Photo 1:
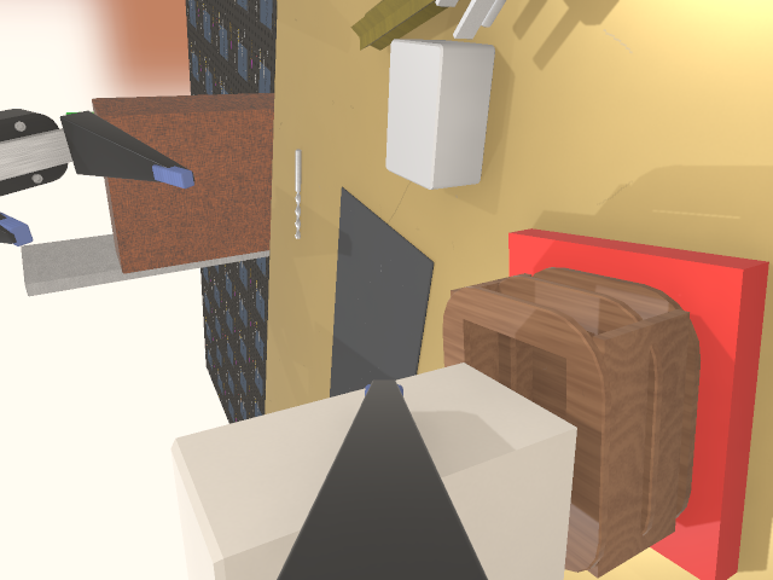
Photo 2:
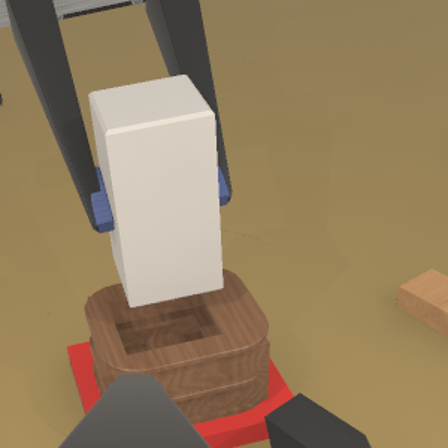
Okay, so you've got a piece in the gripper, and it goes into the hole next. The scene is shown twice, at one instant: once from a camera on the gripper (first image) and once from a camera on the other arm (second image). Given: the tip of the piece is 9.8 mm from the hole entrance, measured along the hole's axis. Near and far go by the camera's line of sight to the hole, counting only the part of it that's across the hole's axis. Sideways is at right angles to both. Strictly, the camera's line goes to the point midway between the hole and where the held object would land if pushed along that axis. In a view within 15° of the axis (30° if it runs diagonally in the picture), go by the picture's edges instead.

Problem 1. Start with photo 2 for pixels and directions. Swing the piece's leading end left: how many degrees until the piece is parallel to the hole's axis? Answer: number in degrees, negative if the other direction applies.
2
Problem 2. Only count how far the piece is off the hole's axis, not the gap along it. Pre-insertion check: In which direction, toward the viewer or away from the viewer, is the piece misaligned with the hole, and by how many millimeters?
Away from the viewer, 13 mm
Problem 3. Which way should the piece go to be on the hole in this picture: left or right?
left
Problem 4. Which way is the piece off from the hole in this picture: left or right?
right
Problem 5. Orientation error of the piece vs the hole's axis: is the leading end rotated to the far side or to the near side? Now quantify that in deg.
far side, 1 degree
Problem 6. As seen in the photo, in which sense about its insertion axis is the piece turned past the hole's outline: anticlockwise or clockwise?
clockwise
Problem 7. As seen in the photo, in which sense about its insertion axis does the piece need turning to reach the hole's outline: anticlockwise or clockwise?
anticlockwise
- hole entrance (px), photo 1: [510, 405]
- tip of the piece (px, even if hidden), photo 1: [514, 461]
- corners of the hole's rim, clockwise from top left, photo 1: [462, 318], [566, 358], [565, 505], [467, 440]
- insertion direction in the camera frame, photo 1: [0.87, -0.19, 0.46]
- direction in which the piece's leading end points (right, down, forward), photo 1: [0.87, -0.15, 0.46]
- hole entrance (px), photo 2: [161, 316]
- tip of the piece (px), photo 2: [166, 274]
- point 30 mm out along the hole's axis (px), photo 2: [156, 247]
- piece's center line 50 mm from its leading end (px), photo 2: [153, 153]
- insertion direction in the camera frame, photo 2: [0.08, 0.77, 0.63]
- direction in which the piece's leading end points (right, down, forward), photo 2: [0.11, 0.76, 0.64]
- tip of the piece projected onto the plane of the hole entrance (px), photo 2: [167, 295]
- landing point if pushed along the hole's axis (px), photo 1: [546, 447]
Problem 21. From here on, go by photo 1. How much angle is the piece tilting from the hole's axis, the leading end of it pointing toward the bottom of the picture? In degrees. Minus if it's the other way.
2
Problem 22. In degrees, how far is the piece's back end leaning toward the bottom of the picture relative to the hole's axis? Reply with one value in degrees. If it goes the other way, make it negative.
-2
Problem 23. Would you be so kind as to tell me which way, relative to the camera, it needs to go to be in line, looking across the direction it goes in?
Away from the camera
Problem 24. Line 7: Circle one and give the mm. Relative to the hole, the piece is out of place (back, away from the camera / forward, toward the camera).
Forward, toward the camera, 6 mm
